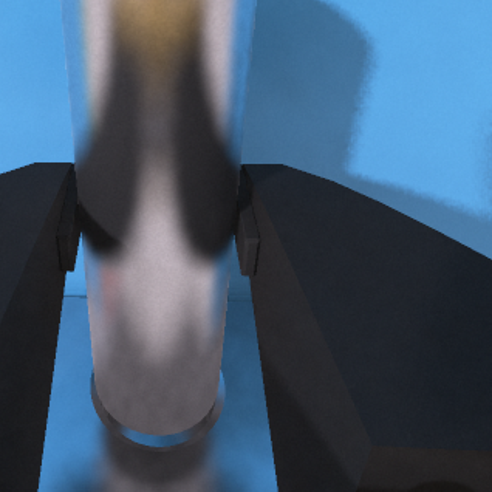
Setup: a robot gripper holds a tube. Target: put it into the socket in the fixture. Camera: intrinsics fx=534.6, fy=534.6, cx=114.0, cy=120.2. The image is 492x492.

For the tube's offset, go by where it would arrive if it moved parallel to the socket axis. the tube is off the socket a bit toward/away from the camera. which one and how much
toward, 4 mm
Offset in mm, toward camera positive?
4 mm
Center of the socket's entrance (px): (156, 382)
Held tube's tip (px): (156, 372)
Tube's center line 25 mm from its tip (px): (156, 289)
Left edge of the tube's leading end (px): (94, 370)
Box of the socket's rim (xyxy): [99, 333, 215, 441]
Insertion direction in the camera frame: [0.04, 0.86, 0.50]
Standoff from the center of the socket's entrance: 10 mm
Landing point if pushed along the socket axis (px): (156, 400)
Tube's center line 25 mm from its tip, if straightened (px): (156, 289)
